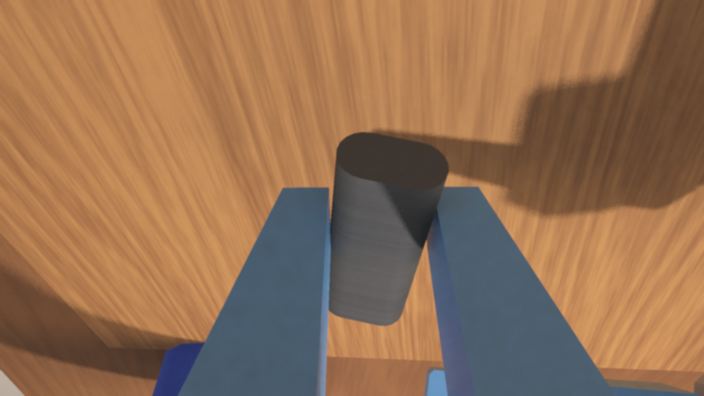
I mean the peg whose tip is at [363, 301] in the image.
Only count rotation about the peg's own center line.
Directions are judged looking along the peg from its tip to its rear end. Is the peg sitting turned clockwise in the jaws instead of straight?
No
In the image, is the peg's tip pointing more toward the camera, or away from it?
Away
